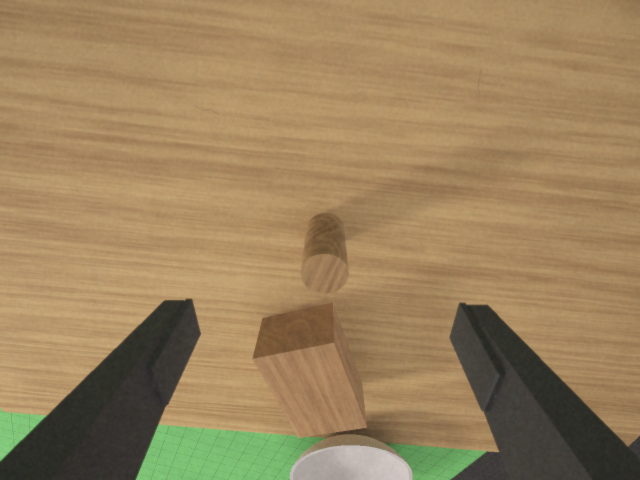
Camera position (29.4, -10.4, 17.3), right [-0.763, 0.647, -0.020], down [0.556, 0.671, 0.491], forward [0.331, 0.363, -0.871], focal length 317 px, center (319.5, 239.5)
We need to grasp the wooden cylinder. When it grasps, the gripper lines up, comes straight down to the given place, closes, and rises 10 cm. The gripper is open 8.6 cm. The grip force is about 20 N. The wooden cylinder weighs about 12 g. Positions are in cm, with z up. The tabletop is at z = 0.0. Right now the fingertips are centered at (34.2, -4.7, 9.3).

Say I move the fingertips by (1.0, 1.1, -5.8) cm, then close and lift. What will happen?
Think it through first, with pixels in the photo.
Open fingertips: (242, 259) and (408, 261)
Their height above the table: 3.5 cm
Way in: clear.
The fingers overlap it by 1.1 cm from their tips.
Width at the pads: 2.3 cm
Once gripped, the pads press on it head-on.
Weight: about 12 g
Center of mass: (324, 249), 0.1 cm horizontally from the middle of where it's gripped
The pads can hold that.
Answer: It's held firmly, and lifts cleanly.
